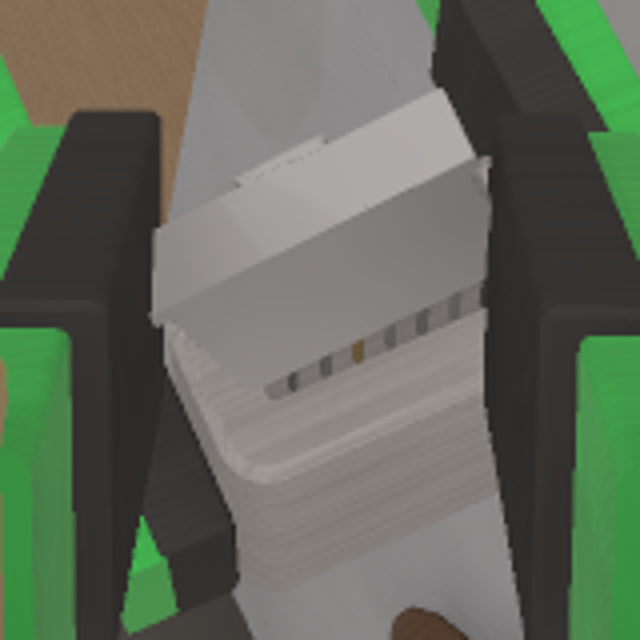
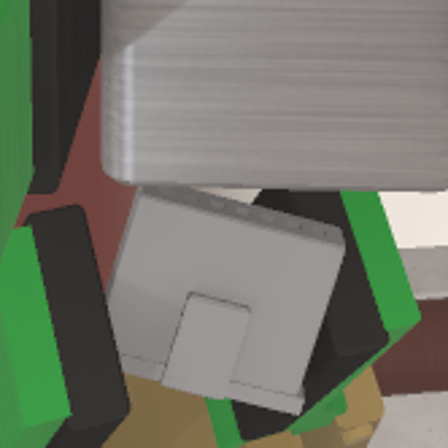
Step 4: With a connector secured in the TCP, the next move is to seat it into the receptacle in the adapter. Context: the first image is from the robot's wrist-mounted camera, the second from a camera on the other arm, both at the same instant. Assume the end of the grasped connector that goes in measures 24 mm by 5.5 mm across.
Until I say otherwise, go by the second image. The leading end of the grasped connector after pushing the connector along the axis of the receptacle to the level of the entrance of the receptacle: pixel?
(244, 146)
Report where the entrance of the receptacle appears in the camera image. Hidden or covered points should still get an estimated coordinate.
(267, 151)
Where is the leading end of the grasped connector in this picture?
(243, 211)
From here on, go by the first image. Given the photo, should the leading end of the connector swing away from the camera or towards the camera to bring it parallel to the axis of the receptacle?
Towards
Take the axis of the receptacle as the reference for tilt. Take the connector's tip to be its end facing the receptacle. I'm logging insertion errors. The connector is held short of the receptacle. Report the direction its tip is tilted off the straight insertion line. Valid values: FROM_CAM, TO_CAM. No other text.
FROM_CAM
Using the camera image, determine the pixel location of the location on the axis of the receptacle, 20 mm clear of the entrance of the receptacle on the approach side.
(399, 208)
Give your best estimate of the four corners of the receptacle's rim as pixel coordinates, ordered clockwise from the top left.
(238, 337), (509, 219), (544, 282), (270, 403)
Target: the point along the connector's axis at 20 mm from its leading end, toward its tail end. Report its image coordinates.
(296, 203)
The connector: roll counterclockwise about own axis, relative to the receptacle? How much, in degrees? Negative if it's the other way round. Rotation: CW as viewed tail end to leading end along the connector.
-4
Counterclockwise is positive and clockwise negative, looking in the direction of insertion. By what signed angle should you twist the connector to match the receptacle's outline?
+4°
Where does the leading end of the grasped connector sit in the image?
(373, 298)
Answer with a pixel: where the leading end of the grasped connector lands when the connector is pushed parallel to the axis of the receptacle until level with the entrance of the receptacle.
(371, 335)
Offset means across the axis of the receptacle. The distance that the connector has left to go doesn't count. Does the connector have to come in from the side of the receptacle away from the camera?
No
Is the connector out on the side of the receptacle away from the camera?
No
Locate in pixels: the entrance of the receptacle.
(392, 309)
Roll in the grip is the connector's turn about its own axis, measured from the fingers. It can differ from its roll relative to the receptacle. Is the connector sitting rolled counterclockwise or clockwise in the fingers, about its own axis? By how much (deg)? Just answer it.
Counterclockwise, 22°
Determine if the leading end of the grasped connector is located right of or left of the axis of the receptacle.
Left
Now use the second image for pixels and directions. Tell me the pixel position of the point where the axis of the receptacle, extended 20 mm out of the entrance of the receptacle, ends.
(263, 314)
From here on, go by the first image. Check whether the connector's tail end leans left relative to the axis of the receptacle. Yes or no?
Yes
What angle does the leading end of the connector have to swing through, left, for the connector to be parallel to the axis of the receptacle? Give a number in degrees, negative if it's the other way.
+17
